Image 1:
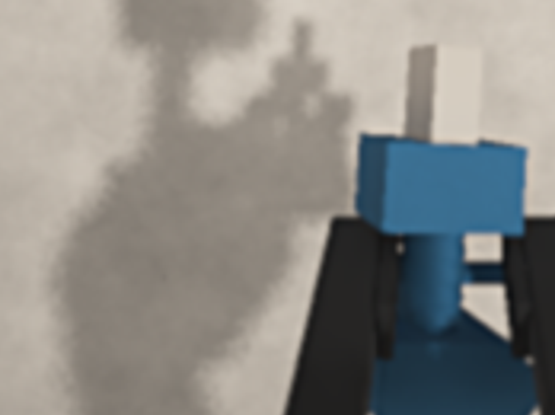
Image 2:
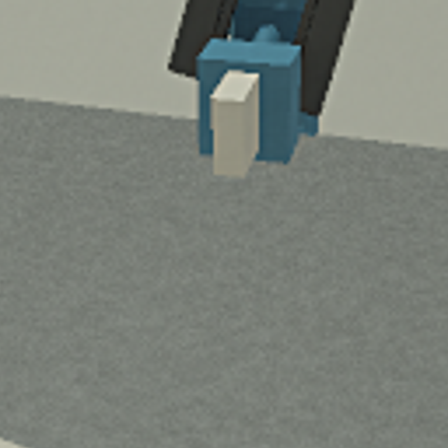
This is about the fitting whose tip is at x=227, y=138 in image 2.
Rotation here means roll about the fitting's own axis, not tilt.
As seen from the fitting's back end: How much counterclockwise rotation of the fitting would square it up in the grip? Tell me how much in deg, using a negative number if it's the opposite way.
15

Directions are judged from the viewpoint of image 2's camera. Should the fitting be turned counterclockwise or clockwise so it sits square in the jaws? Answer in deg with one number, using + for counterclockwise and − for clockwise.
-15

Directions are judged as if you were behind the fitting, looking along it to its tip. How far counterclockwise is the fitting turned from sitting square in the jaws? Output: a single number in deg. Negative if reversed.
-15
